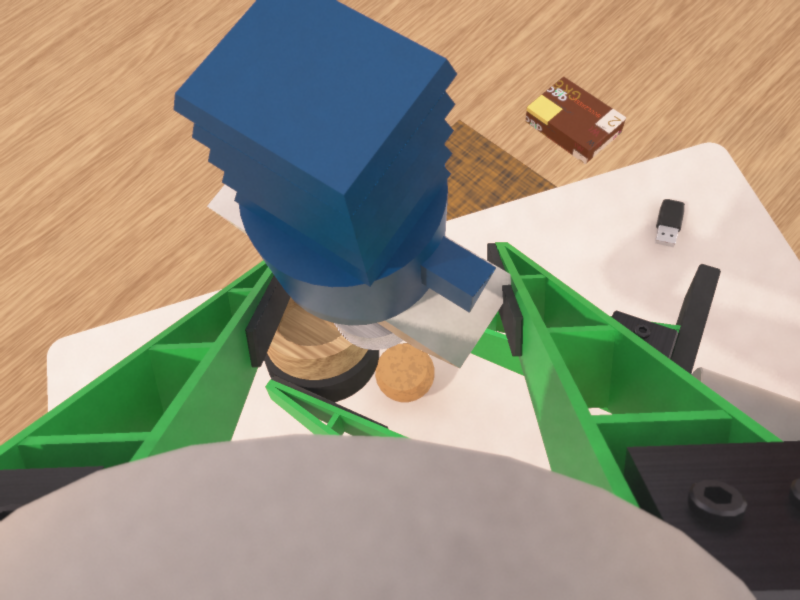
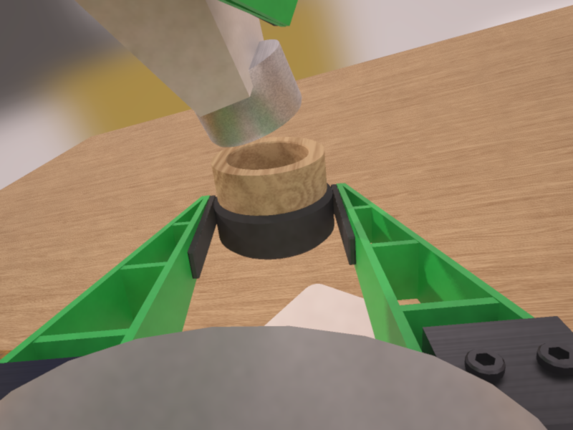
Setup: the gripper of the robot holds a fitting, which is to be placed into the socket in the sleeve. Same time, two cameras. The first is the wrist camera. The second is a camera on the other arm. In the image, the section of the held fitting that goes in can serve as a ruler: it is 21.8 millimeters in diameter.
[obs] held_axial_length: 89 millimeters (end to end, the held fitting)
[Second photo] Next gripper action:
Swing the fitting's tail end 18° to the right and 6° away from the viewer, pivoting on its tip. Move the fitting 1.5 mm to the right and 20.3 mm away from the viewer. Then push it straight in.
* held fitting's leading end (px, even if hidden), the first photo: [376, 307]
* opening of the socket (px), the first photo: [313, 310]
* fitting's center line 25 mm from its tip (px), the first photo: [366, 272]
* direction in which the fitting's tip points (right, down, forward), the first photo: [0.05, 0.30, 0.95]
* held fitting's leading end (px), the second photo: [257, 120]
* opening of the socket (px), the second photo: [267, 154]
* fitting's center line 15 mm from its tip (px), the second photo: [224, 55]
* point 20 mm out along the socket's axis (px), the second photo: [258, 78]
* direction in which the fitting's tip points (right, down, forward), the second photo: [0.39, 0.76, 0.52]
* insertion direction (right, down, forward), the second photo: [0.10, 0.89, 0.44]
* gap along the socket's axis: 14.7 mm
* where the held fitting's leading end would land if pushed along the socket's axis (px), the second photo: [265, 182]
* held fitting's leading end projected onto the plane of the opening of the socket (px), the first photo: [379, 339]
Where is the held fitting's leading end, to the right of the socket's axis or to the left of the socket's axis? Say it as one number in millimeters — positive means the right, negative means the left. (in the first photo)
16.0
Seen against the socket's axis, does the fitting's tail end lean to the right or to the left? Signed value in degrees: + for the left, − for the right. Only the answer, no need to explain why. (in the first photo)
5
